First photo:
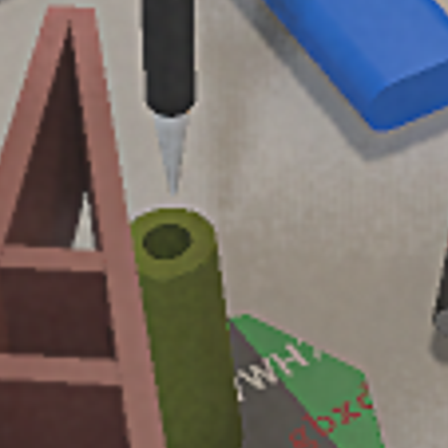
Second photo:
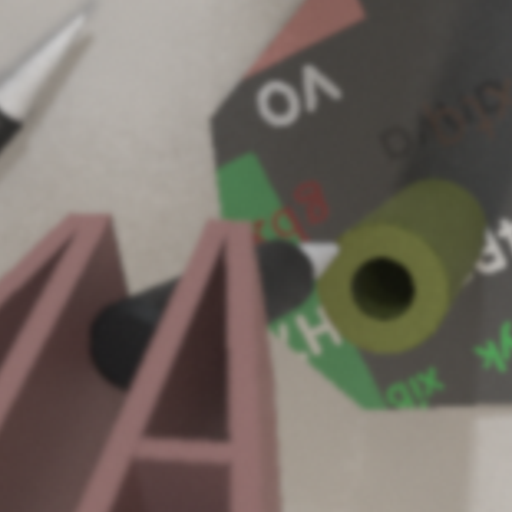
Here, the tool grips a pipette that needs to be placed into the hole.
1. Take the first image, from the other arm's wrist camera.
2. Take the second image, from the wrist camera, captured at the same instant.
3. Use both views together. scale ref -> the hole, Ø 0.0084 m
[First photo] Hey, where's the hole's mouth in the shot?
(167, 241)
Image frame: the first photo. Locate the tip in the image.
(173, 193)
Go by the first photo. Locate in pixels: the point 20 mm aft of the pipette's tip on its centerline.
(170, 101)
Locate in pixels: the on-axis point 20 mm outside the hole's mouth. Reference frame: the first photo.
(153, 159)
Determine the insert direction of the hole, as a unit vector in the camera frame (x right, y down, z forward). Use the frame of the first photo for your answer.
[0.04, 0.63, 0.77]
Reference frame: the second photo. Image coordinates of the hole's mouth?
(383, 288)
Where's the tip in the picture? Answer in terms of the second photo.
(332, 249)
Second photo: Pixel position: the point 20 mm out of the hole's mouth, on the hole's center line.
(357, 316)
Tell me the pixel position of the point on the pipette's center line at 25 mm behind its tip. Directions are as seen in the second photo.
(266, 282)
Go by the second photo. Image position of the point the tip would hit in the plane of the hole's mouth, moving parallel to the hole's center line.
(360, 228)
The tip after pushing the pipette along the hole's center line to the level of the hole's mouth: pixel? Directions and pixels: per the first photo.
(186, 272)
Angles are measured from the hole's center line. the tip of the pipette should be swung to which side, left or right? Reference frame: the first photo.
right
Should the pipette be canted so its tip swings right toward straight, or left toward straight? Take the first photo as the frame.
Right
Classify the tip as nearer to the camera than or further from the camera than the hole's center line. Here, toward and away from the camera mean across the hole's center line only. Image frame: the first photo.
nearer
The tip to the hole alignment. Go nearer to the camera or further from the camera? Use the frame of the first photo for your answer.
further
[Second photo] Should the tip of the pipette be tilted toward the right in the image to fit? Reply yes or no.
no
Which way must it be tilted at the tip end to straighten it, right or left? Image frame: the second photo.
left
